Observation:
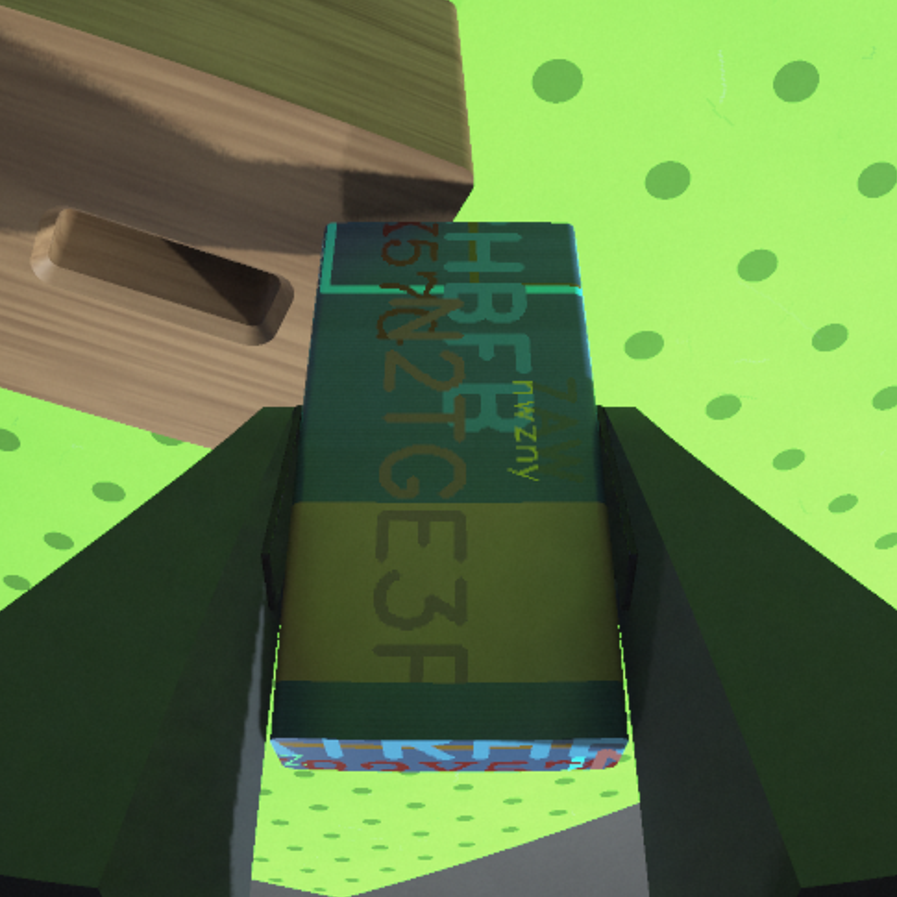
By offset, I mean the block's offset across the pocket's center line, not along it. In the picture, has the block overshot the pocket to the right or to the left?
It has overshot to the right.
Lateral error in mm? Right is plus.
37.0 mm
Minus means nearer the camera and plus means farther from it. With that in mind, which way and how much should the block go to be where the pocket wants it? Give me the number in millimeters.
+13.9 mm
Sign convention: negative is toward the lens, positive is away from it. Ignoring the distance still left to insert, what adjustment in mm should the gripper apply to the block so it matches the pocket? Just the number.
13.9
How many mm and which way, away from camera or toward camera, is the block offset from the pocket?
13.9 mm toward the camera.
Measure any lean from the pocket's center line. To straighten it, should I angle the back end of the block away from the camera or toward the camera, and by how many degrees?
Toward the camera, 5 degrees
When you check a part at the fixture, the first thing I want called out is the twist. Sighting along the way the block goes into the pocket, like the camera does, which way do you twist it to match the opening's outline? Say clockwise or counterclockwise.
clockwise
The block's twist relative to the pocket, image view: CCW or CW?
CCW
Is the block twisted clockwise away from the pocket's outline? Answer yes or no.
No
